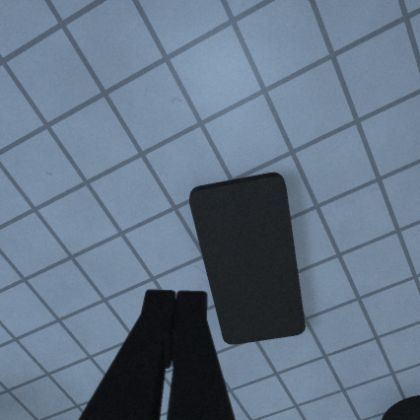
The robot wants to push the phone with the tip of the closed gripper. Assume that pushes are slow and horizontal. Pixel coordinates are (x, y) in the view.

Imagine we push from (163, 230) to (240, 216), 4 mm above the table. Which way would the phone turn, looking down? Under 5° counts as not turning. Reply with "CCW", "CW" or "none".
CW

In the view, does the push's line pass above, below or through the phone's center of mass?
Above it

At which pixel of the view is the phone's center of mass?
(251, 266)

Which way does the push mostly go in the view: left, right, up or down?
right
